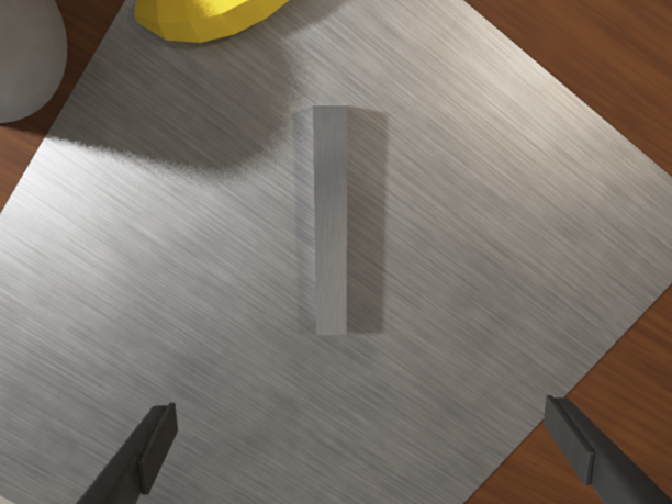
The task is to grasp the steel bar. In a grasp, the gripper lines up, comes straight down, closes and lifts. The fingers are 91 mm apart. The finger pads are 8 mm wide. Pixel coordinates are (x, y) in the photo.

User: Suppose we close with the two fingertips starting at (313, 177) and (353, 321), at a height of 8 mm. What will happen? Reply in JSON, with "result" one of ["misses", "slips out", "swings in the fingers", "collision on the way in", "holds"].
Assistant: {"result": "collision on the way in"}
